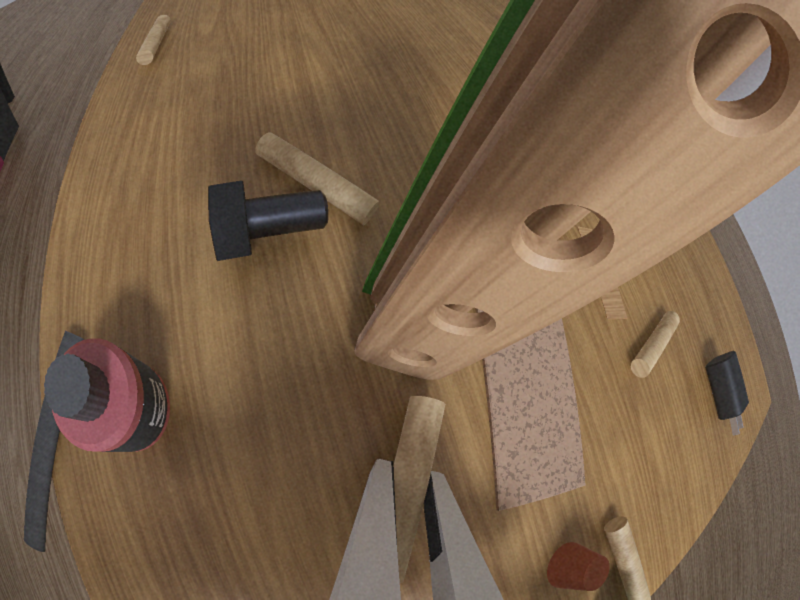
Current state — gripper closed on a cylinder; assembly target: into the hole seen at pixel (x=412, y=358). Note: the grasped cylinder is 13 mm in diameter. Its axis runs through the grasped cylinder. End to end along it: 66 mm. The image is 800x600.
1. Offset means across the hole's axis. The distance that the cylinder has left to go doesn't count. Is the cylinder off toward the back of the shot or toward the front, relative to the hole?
Toward the back

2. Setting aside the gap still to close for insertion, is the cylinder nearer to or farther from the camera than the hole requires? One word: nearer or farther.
farther

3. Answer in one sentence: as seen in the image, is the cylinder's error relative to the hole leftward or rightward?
Its error is rightward.
